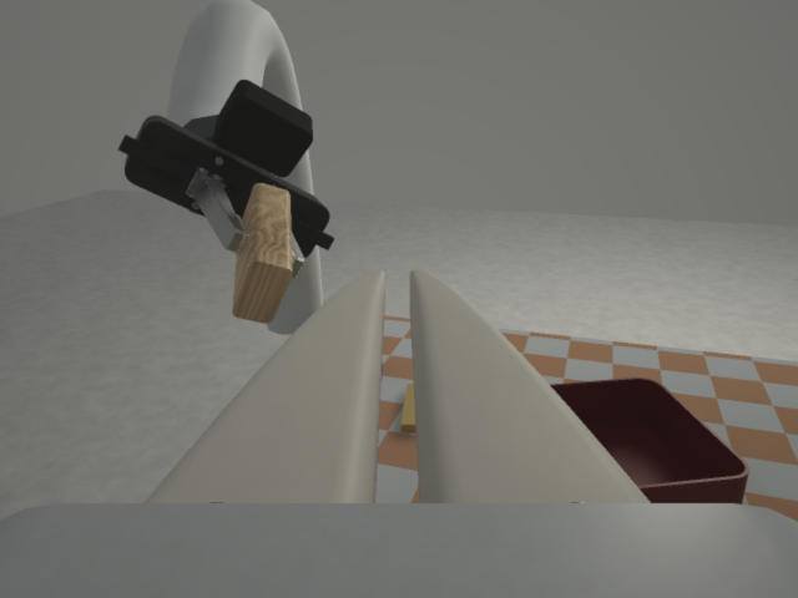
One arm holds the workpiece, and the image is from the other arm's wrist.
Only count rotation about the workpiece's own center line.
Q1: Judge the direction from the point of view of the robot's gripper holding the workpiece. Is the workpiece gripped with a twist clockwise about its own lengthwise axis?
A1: Yes
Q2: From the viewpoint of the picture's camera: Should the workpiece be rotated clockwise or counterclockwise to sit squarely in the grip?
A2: Clockwise
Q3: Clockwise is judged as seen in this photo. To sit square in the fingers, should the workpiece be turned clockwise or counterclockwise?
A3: Clockwise
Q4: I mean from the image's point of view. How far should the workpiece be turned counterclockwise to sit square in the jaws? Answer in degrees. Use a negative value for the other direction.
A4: -12
